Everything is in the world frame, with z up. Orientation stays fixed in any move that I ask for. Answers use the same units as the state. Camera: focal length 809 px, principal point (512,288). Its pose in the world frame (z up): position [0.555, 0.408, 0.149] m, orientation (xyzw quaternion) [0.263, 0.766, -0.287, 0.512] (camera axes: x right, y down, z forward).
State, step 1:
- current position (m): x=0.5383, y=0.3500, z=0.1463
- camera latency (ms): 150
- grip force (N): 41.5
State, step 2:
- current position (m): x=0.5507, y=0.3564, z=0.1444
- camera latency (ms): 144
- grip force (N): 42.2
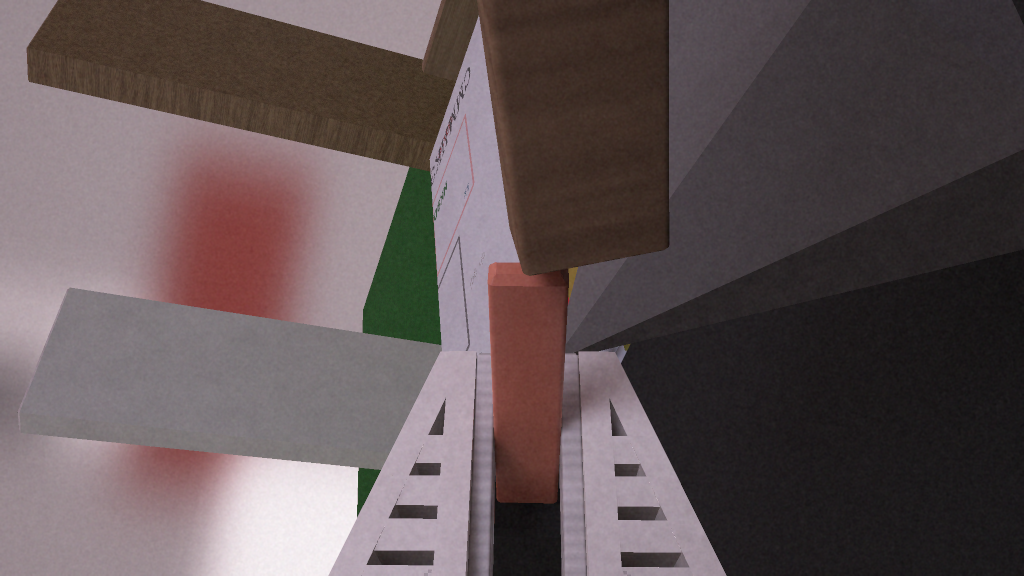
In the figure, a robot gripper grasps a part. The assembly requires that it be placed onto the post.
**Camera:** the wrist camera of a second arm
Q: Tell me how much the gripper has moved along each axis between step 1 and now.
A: x=0.0124, y=0.0064, z=-0.0019

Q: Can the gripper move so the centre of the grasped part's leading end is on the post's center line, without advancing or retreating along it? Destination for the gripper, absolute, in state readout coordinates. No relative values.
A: x=0.5522, y=0.3561, z=0.1485
